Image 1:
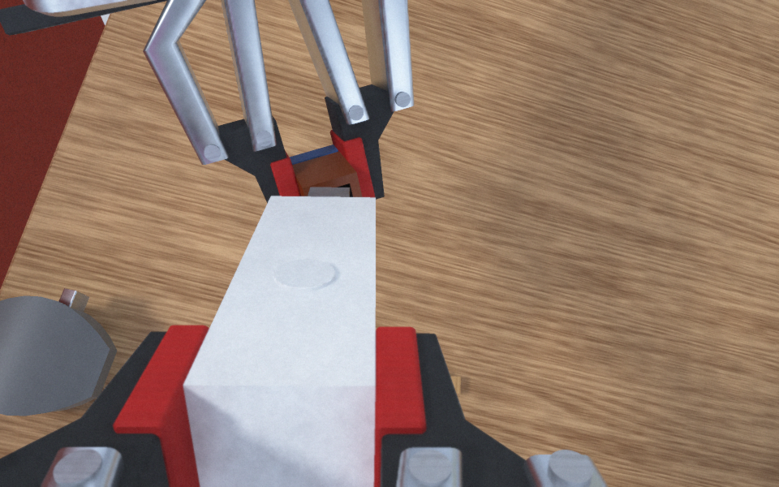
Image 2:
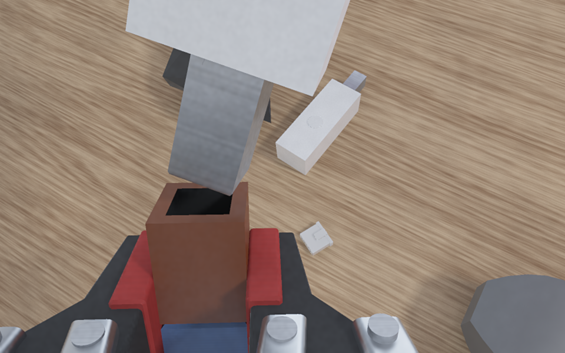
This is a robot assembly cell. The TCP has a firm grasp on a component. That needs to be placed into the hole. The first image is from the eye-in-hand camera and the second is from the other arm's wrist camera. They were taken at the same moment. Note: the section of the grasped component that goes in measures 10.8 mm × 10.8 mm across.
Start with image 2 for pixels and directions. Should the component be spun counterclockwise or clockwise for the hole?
Counterclockwise
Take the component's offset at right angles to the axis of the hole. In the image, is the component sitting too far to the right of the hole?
Yes
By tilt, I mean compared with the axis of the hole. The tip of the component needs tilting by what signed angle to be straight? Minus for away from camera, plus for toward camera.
+7°
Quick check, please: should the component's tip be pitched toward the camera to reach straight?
Yes
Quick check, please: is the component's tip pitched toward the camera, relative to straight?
No
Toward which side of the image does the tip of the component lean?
Left
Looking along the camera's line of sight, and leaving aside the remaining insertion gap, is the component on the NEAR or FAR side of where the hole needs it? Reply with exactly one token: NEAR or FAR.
NEAR
